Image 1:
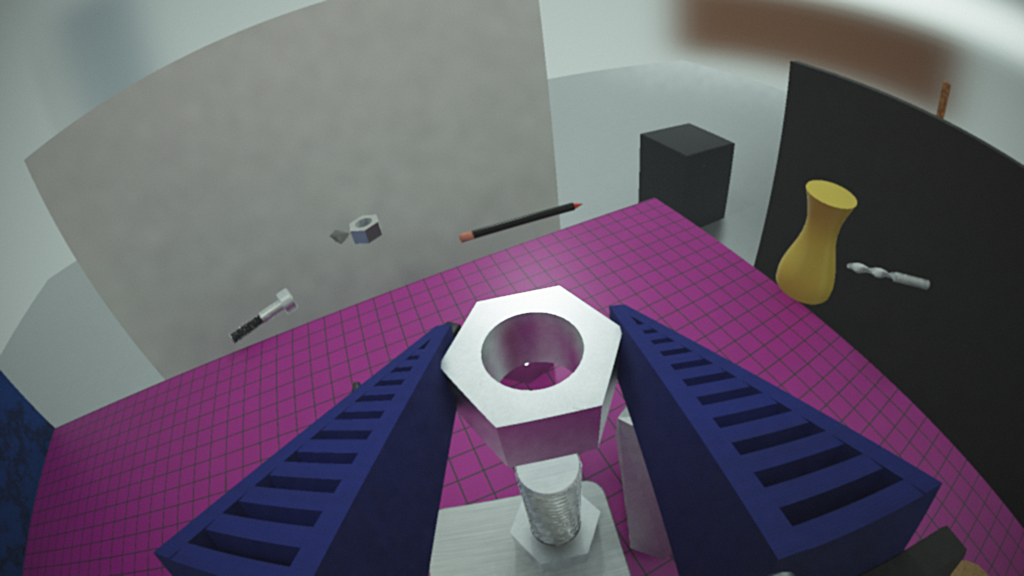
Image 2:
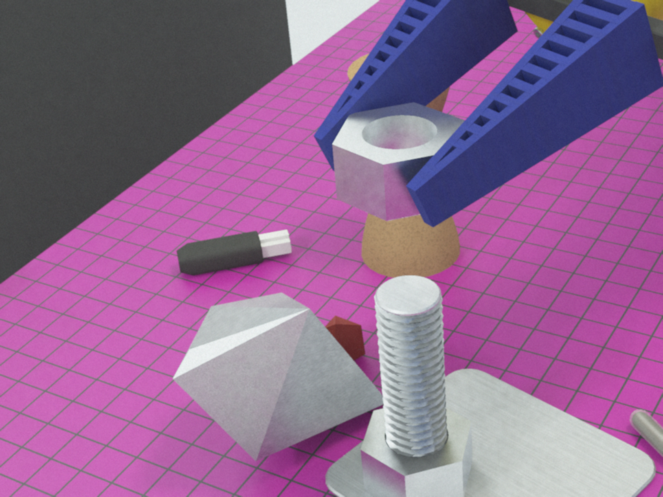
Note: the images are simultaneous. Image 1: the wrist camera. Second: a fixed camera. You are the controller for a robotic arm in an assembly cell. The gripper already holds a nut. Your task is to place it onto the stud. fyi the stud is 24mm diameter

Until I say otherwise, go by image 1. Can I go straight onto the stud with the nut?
Yes. It's lined up and straight, so guide it straight on.

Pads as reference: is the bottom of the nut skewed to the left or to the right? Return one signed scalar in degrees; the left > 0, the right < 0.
0
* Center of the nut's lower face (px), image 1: (538, 396)
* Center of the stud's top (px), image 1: (547, 465)
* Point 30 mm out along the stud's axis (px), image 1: (541, 421)
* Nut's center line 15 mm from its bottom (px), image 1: (534, 362)
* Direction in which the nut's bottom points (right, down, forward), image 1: [0.12, 0.75, 0.65]
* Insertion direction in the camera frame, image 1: [0.12, 0.76, 0.64]
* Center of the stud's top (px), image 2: (408, 293)
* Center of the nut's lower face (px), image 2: (401, 187)
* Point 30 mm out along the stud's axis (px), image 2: (403, 220)
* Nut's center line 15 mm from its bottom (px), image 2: (399, 146)
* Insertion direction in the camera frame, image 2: [0.08, 0.84, 0.54]
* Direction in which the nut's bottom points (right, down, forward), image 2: [0.07, 0.85, 0.53]
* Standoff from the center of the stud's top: 43 mm
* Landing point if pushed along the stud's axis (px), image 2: (408, 293)
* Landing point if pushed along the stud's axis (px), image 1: (547, 465)
